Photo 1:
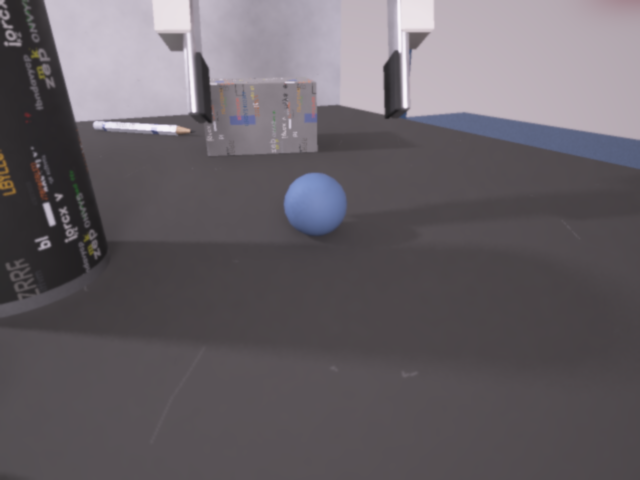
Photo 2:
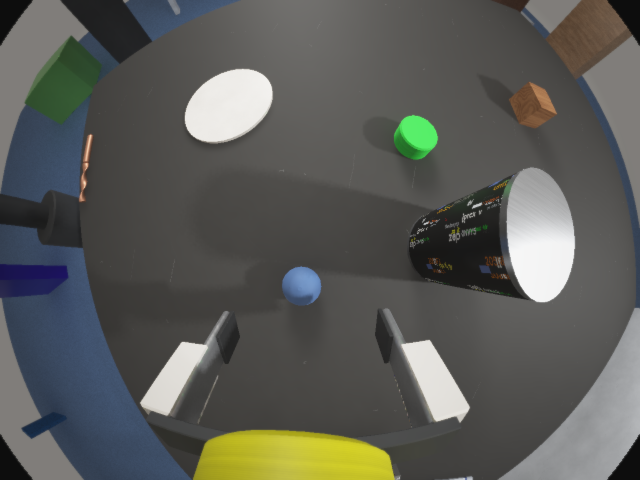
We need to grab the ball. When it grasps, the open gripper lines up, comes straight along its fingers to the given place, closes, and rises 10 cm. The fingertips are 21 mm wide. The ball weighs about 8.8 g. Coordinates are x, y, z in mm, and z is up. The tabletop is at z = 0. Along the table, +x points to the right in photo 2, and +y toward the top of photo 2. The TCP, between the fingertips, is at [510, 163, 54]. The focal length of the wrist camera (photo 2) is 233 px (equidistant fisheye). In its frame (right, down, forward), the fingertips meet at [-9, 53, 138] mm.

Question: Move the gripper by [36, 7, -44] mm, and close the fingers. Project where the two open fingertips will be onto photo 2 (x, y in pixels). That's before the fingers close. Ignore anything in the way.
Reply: [298, 302] and [405, 297]

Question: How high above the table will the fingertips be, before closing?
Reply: 10 mm

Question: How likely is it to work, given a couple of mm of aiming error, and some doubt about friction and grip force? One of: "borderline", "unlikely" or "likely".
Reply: unlikely

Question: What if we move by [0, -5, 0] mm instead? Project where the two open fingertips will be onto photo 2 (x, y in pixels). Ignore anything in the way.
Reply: [237, 331] and [375, 329]
